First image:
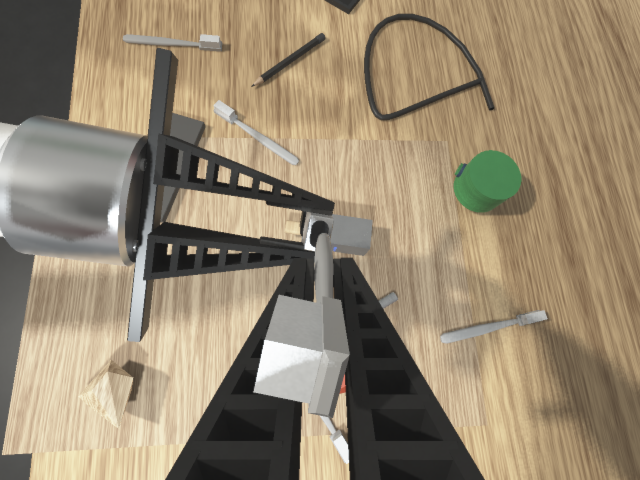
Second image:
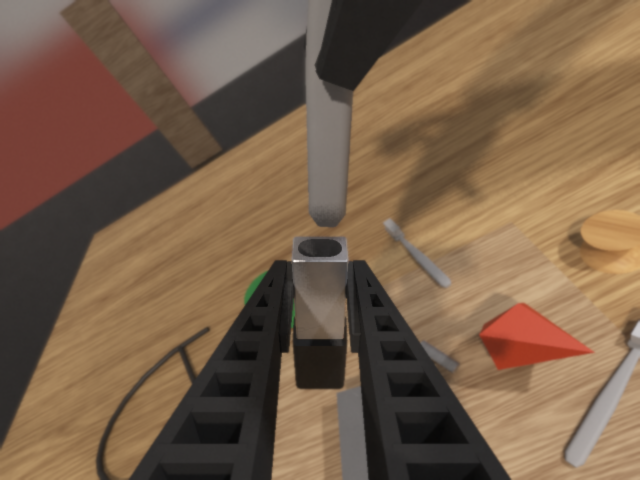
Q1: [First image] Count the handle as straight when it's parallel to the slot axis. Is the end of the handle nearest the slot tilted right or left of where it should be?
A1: right
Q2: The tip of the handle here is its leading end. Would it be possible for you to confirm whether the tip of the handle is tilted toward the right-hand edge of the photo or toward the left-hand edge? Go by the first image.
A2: It is tilted toward the right-hand edge.
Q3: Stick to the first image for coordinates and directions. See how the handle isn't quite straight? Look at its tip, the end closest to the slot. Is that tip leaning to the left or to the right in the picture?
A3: Right
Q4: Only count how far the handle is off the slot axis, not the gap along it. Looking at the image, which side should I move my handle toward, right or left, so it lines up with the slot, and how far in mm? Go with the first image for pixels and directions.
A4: Left, 1 mm
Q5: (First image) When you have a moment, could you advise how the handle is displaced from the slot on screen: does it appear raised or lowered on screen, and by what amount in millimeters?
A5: Lowered, 2 mm
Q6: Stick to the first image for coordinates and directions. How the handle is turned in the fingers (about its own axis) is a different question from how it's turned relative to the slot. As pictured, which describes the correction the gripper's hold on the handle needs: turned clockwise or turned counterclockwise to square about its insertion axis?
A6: It needs to be turned counterclockwise.
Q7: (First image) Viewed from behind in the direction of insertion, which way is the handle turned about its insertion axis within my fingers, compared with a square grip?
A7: Clockwise
